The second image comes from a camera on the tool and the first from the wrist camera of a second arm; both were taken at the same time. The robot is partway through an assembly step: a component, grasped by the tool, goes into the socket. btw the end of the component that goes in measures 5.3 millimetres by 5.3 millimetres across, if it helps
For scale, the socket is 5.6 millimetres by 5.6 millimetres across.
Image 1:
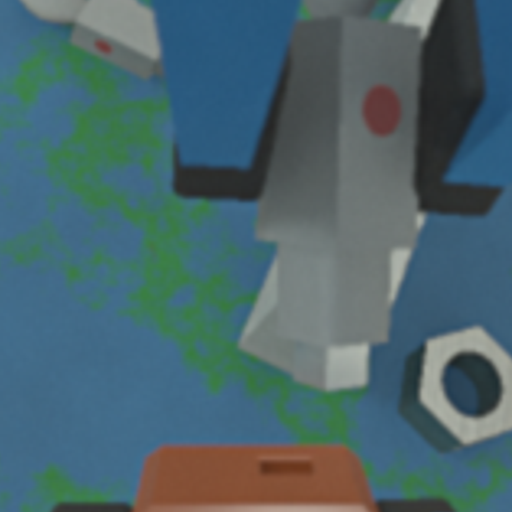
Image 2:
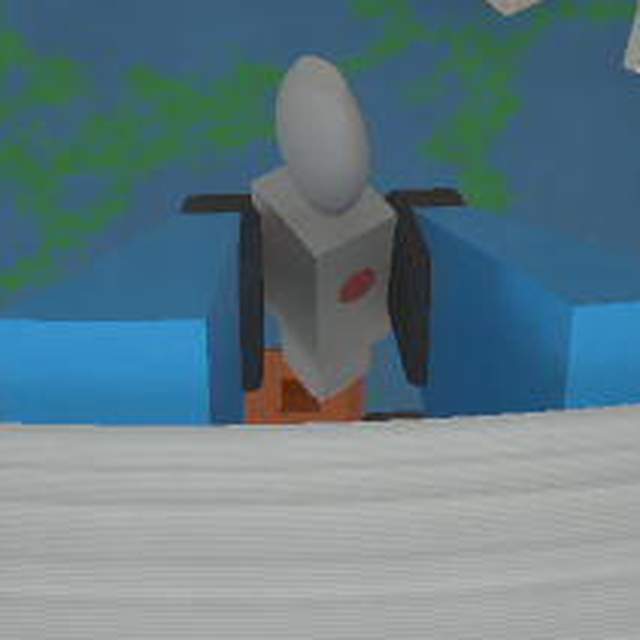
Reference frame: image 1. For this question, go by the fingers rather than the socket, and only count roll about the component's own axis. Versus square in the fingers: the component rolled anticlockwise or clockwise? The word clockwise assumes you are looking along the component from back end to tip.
anticlockwise

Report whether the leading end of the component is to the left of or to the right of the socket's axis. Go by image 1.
right

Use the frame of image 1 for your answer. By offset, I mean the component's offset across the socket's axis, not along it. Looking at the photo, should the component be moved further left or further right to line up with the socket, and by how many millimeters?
Further left, 4.4 mm

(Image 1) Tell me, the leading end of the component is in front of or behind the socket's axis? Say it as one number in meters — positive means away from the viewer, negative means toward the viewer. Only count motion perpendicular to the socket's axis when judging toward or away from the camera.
-0.0032

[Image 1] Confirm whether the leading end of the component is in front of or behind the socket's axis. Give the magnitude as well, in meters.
in front, 0.0032 m

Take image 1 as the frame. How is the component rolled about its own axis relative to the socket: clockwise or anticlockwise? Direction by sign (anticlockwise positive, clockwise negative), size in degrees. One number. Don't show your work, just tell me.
34

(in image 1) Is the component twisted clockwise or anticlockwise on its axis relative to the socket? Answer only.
anticlockwise

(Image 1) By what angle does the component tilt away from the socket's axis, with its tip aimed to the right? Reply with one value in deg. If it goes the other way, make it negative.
-1

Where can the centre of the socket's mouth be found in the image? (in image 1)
(286, 465)

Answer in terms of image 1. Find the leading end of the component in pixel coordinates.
(329, 383)

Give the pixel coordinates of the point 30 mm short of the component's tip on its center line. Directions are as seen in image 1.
(339, 89)

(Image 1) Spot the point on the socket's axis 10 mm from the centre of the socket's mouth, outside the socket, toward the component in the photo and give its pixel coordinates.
(287, 376)

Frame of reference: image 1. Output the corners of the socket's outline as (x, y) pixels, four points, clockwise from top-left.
(259, 457), (310, 457), (314, 474), (261, 474)

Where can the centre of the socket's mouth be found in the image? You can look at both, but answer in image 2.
(299, 395)

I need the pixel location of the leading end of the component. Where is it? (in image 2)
(325, 380)

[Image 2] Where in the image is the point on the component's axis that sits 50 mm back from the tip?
(320, 104)

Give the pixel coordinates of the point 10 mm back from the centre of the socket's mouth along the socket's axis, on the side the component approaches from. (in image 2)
(295, 359)

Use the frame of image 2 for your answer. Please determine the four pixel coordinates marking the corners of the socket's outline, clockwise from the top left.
(280, 378), (319, 378), (318, 411), (279, 412)

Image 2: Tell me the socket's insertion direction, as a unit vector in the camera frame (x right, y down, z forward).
[0.10, 0.71, 0.70]

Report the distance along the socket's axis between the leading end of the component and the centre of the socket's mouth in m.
0.0101 m

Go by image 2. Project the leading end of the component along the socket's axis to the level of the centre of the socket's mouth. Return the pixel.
(328, 415)

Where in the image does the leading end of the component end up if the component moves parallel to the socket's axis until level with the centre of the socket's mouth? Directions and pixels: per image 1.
(327, 476)
